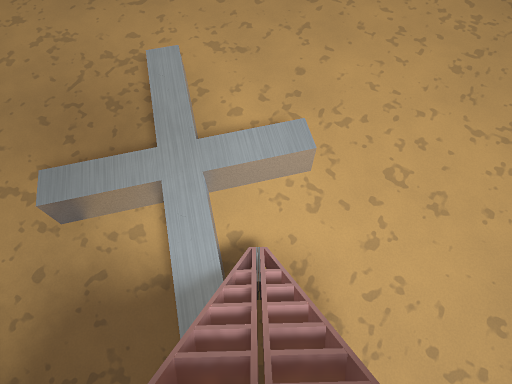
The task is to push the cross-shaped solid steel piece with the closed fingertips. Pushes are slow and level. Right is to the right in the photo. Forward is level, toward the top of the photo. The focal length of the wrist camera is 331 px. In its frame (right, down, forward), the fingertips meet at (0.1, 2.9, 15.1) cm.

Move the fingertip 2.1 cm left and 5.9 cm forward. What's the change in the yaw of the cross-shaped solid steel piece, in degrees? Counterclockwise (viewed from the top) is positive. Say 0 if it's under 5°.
8

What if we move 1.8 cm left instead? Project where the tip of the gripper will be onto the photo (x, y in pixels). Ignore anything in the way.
(218, 255)
